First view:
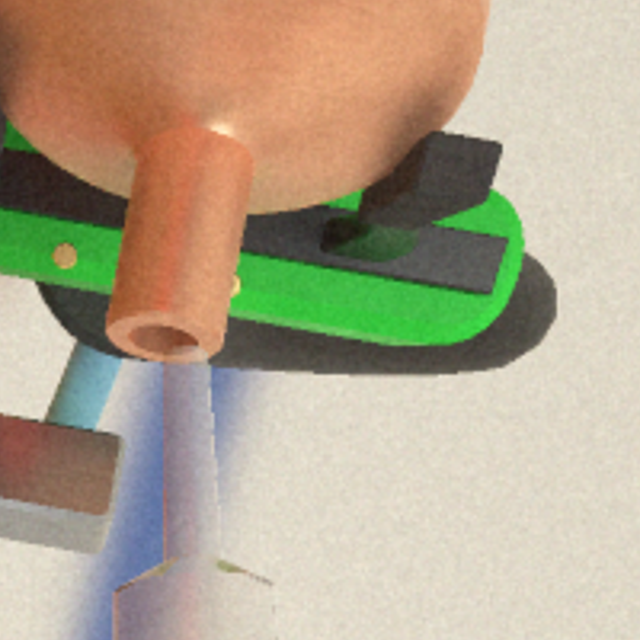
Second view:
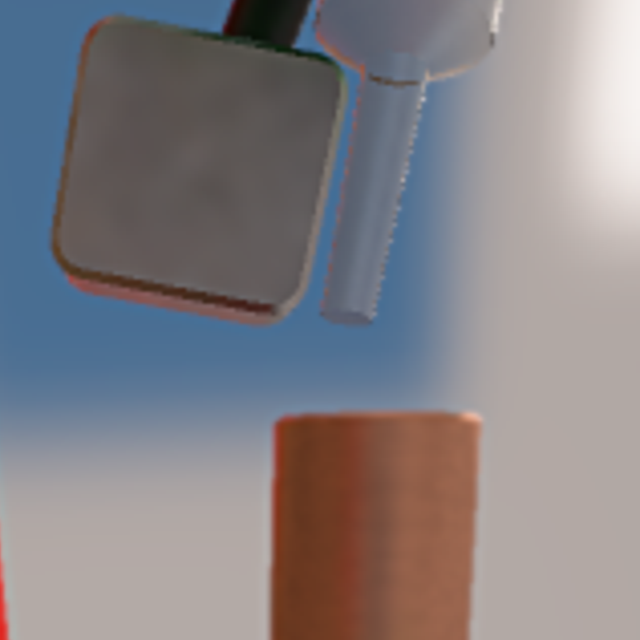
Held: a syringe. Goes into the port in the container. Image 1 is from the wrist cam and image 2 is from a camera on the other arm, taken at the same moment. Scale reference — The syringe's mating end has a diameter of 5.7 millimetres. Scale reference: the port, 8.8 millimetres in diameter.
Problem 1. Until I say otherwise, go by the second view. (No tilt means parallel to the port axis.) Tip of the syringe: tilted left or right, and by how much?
Left by 9°
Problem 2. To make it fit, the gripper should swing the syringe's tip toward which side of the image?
Right
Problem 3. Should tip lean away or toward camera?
away
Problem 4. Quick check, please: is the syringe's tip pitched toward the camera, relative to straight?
Yes
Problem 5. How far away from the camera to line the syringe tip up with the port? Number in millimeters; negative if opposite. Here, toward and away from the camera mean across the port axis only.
-20.5
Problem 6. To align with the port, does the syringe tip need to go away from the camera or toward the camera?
toward
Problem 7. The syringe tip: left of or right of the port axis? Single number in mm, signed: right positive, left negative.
-2.6
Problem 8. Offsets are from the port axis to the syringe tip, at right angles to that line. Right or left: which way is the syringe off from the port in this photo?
It's off to the left.
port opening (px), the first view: [162, 340]
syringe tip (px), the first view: [185, 356]
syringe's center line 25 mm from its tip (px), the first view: [193, 595]
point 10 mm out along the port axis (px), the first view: [148, 418]
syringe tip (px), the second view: [346, 317]
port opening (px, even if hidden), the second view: [376, 417]
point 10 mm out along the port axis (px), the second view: [381, 272]
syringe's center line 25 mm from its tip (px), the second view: [402, 32]
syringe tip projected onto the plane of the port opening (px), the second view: [342, 431]
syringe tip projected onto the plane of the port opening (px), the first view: [202, 264]
